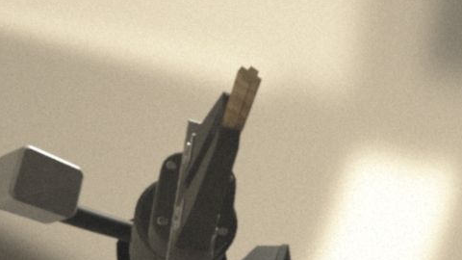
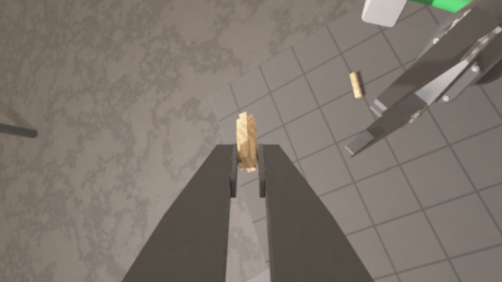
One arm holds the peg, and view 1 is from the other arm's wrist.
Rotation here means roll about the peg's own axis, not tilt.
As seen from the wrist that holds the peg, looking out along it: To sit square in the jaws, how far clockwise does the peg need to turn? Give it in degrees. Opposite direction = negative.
22.4
